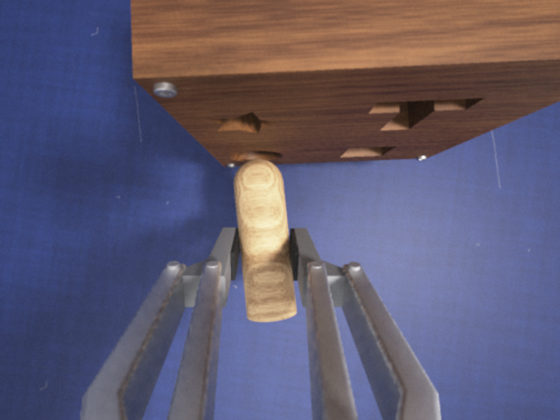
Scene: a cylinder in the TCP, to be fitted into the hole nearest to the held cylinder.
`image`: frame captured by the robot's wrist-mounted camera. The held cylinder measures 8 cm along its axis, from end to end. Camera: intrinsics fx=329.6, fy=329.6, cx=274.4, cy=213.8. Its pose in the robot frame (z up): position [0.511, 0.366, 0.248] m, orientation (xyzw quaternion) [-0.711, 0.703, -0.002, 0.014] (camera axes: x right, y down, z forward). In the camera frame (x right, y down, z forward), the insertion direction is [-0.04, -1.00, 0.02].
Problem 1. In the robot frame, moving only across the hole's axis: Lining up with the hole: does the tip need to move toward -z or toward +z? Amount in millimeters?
Hard to tell from this view: probably between 7.0 mm -z and 4.0 mm +z. A closer look or another angle would help.
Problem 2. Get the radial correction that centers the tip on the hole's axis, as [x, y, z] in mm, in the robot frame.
[0.0, 0.1, 0.0]
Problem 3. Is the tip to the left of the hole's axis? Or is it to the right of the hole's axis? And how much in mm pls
0.0 mm
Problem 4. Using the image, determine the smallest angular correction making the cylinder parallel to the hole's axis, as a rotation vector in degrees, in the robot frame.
[0, 0, -4]
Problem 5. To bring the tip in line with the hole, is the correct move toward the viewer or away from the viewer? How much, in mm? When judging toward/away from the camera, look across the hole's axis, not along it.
Can't tell exactly from this view: probably between 4.0 mm toward and 8.0 mm away. A closer look or another angle would help.
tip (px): (256, 159)
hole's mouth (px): (255, 156)
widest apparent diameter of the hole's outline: 50 px
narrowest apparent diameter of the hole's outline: 10 px
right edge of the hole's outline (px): (280, 156)
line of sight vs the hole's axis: 79 degrees
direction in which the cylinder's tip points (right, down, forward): [-0.10, -0.99, 0.02]
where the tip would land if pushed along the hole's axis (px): (256, 156)
